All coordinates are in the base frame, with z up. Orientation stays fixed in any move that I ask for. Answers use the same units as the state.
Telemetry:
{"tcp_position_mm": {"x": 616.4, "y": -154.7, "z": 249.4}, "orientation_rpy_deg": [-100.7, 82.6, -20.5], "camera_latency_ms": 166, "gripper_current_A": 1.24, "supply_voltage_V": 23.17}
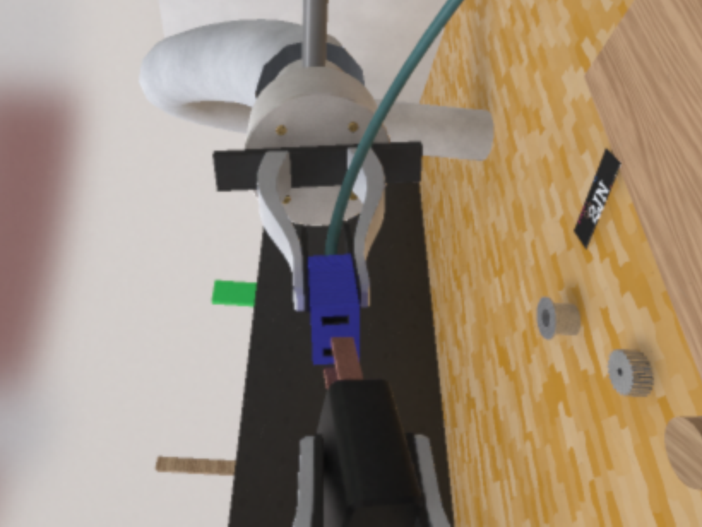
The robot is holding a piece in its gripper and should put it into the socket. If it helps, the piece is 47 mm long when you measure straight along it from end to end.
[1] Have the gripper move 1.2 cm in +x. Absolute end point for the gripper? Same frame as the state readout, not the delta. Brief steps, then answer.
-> Now at {"x": 616.4, "y": -154.7, "z": 249.4}
Move by {"x": 12.0, "y": 0.0, "z": 0.0}
x: 616.4 + 12.0 = 628.4
y: -154.7 + 0.0 = -154.7
z: 249.4 + 0.0 = 249.4
So: {"x": 628.4, "y": -154.7, "z": 249.4}
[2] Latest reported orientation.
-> [-100.7, 82.6, -20.5]
